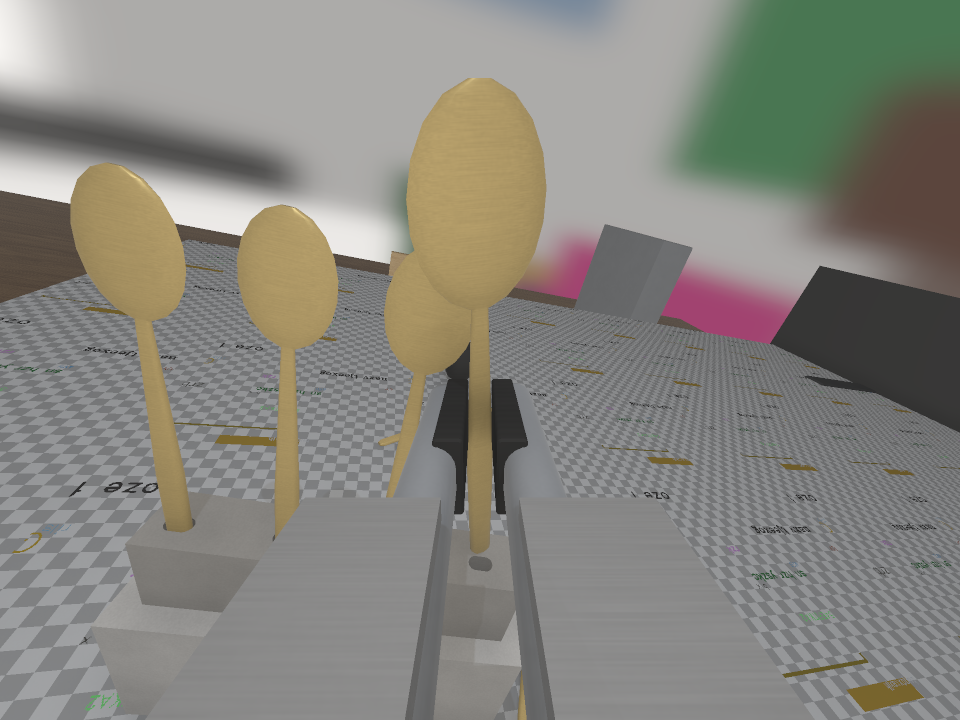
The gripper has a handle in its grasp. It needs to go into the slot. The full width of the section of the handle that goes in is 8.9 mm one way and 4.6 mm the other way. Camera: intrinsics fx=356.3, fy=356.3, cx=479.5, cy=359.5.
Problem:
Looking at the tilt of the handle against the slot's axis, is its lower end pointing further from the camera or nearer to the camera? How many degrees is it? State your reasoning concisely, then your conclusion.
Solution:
Lower end at [479, 549]
50 mm back along its center line: [479, 487]
If it were straight, that would be at [509, 465]
The difference has a component of 26.1 px nearer to the camera
At about 1.84 px/mm, that's 26.1 / 1.84 = 14.2 mm
Its top leans asin(14.2 / 50) = 16° that way, so its lower end points further from the camera
Answer: 16° further

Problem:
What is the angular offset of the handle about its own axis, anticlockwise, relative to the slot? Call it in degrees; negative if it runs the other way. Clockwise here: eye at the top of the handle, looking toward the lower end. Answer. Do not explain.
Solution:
+18

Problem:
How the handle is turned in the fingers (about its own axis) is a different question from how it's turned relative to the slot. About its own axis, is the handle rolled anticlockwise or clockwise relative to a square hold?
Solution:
anticlockwise

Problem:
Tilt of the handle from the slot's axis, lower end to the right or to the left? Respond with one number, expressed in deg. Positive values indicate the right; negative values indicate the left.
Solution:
+8

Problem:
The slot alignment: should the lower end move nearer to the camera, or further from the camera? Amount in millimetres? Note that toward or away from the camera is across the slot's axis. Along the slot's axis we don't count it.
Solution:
2.7 mm nearer

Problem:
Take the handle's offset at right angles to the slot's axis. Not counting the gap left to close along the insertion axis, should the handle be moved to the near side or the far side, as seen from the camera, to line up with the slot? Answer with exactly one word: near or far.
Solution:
near
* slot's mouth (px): [480, 563]
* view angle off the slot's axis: 37°
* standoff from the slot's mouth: 4.6 mm
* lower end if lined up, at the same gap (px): [482, 556]
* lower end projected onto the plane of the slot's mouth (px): [477, 556]
